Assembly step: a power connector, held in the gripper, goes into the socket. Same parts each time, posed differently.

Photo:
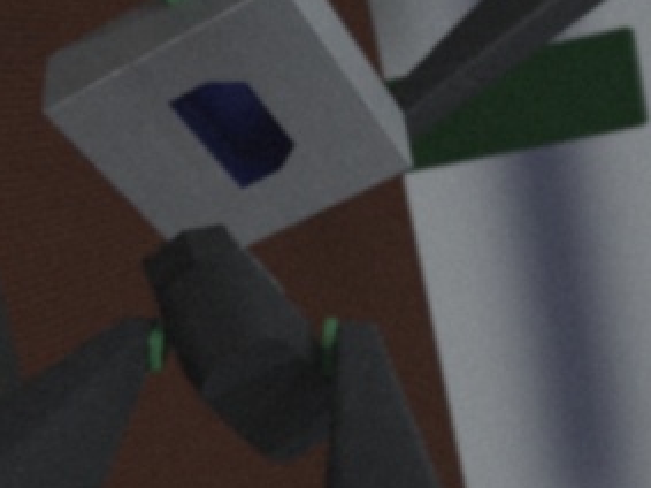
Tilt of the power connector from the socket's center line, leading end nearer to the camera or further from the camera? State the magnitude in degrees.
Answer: 9° further
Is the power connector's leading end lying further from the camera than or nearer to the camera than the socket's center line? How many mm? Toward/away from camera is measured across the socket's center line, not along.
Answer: 3 mm further
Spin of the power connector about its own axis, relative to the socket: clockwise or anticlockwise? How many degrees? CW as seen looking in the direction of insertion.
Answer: 0°
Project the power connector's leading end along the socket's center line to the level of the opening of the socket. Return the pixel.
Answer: [213, 145]

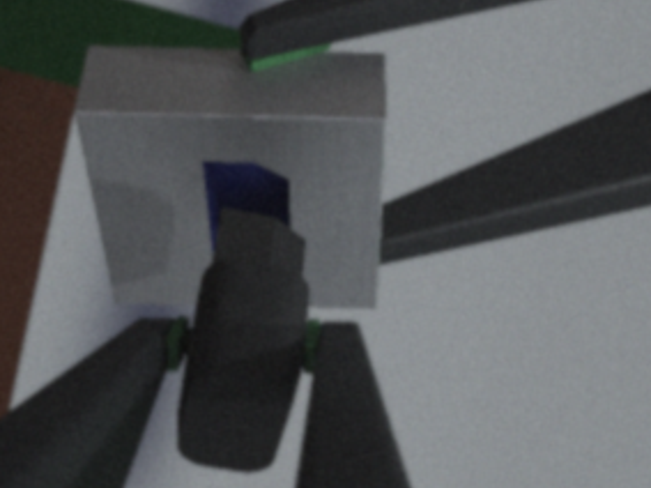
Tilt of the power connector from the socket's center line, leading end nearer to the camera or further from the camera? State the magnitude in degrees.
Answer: 0°
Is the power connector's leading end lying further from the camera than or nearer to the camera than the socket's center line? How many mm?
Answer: 3 mm nearer
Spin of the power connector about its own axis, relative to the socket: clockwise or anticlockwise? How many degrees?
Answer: 12° clockwise
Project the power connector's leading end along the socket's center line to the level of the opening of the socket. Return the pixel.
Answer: [259, 202]

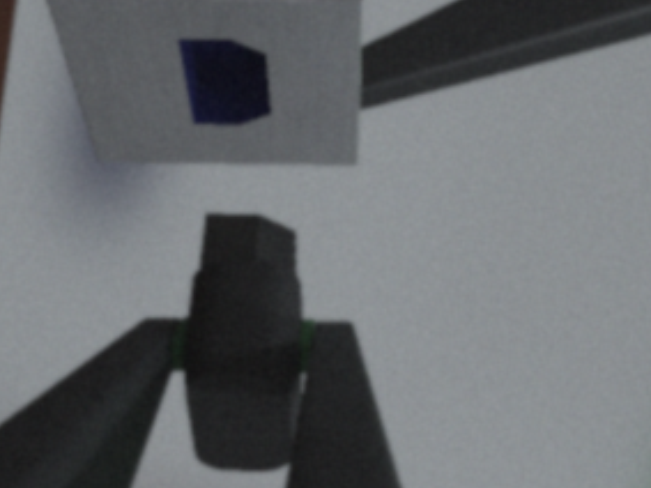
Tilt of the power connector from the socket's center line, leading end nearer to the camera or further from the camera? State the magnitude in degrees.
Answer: 13° further
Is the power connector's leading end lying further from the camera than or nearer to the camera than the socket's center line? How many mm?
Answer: 3 mm further
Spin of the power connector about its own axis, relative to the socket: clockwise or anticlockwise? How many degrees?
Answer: 0°
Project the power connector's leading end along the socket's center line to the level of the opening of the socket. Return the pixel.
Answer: [261, 99]

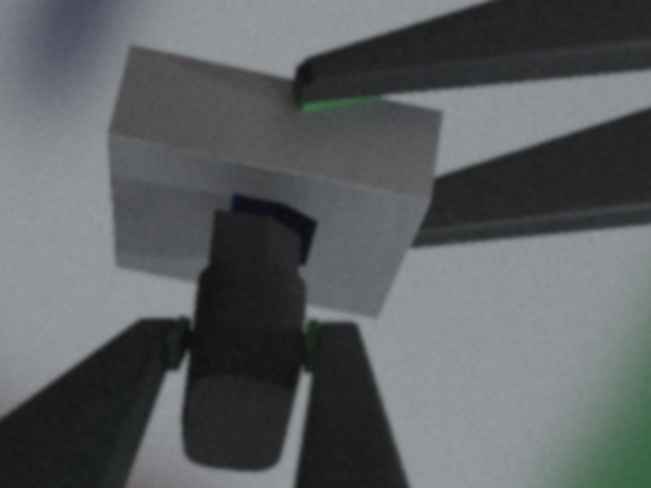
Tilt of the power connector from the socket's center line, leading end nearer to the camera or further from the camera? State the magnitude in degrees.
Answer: 16° further
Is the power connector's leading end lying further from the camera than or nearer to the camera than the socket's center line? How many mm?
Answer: 1 mm nearer
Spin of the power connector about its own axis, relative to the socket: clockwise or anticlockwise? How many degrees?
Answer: 0°
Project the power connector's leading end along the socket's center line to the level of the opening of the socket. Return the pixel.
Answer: [257, 230]

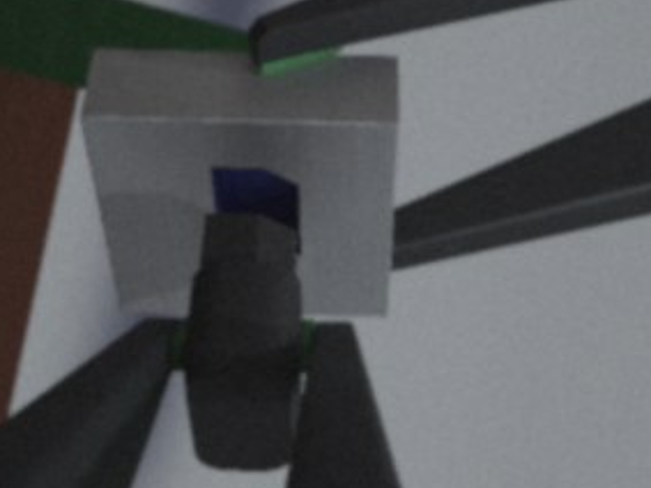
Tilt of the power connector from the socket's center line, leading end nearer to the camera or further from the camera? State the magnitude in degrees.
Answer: 0°
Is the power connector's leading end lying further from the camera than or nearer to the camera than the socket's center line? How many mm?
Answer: 0 mm
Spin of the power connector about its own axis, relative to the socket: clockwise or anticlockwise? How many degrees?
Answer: 0°
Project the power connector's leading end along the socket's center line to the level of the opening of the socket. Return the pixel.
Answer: [258, 220]
